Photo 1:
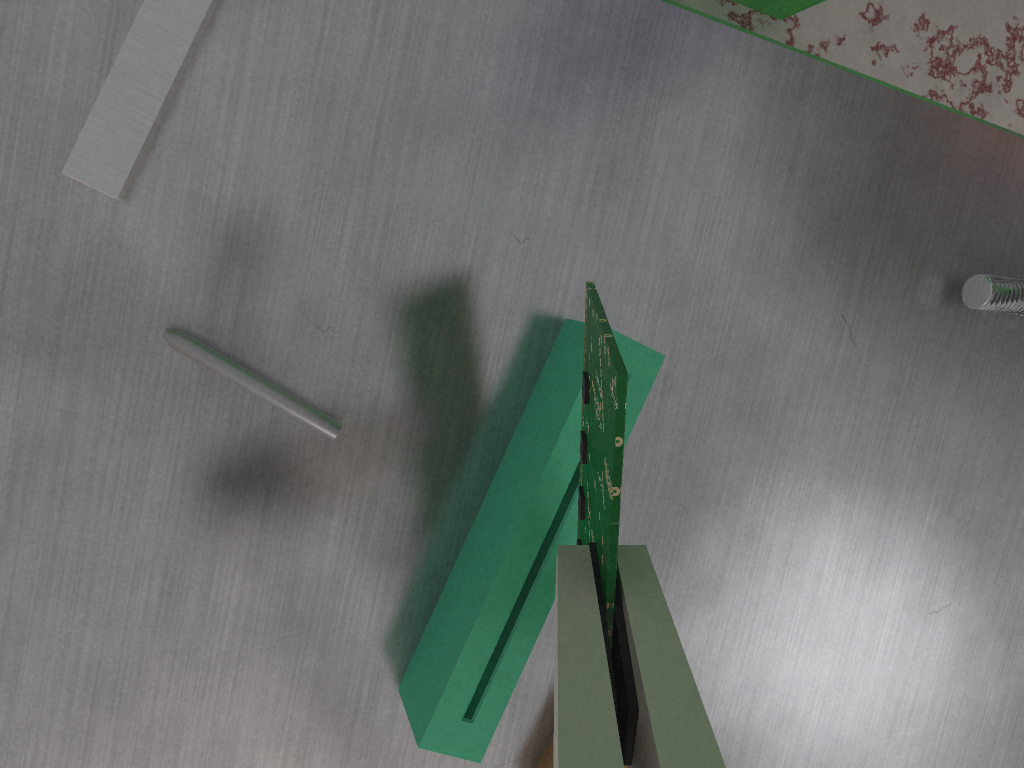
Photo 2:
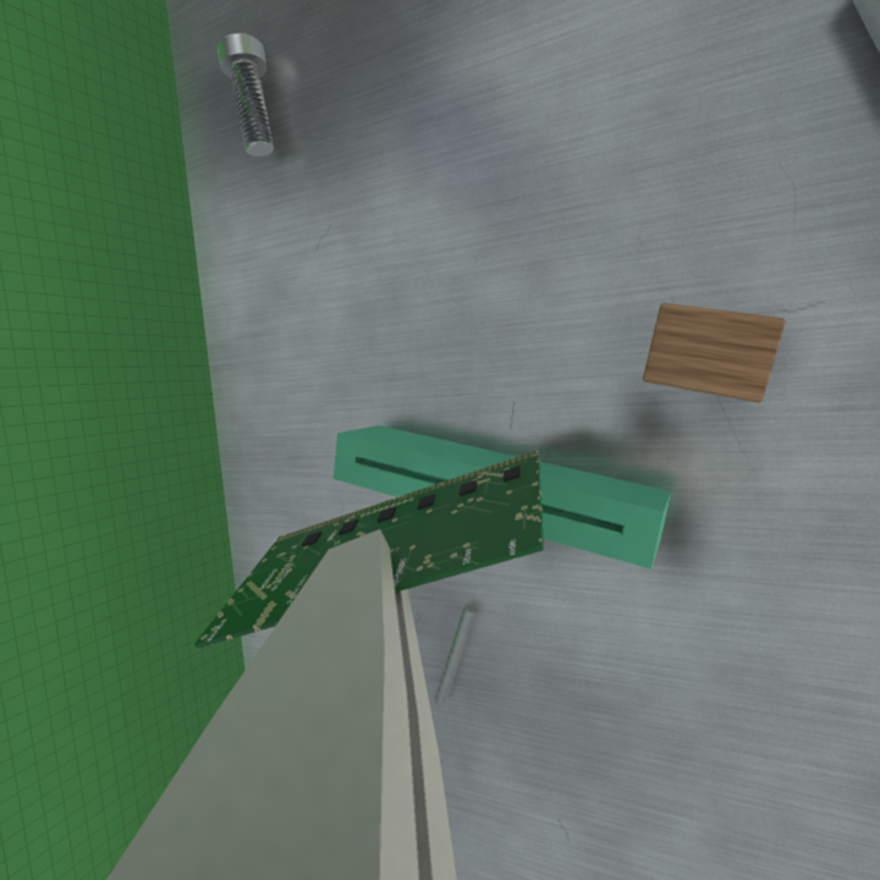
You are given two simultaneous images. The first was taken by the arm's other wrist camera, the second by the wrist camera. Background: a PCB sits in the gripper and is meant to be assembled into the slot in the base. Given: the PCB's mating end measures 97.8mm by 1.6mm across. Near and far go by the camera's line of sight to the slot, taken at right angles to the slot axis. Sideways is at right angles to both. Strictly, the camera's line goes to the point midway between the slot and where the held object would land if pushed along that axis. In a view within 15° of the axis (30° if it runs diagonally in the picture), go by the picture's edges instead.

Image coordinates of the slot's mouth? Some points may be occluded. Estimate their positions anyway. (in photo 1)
(546, 547)
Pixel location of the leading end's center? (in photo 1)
(582, 479)
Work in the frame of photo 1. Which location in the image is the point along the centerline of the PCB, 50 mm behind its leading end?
(604, 610)
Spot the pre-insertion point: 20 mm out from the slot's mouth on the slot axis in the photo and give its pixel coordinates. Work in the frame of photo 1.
(576, 577)
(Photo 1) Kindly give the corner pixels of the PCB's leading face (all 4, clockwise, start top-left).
(585, 292), (593, 292), (579, 634), (573, 634)
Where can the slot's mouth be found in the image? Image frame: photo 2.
(473, 491)
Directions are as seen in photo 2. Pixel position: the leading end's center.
(400, 498)
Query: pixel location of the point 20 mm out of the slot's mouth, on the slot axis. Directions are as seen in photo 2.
(448, 504)
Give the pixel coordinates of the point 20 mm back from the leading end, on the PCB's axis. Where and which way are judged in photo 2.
(386, 528)
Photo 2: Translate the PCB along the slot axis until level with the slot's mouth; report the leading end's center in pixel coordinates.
(417, 490)
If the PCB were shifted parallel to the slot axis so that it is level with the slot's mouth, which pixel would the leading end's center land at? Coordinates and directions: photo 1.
(563, 466)
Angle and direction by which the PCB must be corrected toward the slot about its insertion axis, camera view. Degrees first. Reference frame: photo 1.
28° clockwise
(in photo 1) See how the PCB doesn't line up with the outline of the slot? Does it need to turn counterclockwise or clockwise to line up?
clockwise
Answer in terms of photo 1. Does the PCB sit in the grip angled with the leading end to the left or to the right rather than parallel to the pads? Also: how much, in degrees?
0°
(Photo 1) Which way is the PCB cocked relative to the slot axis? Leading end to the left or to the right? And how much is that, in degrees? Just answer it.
right, 18°
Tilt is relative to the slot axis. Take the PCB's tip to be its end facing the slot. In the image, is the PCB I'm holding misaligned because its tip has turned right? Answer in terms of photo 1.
Yes
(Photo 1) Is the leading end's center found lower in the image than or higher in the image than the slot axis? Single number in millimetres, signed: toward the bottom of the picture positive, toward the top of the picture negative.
-21.3
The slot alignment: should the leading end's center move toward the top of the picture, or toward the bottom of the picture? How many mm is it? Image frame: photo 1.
down, 21.3 mm
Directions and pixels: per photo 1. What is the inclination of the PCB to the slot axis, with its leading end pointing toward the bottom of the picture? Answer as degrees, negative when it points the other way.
-12
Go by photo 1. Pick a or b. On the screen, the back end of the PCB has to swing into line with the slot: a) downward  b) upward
b
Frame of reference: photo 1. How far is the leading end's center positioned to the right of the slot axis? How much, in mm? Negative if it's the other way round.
4.5
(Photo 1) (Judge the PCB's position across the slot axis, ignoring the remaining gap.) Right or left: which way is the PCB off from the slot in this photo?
It's off to the right.
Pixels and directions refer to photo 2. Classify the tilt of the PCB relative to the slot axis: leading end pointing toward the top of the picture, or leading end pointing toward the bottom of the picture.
up
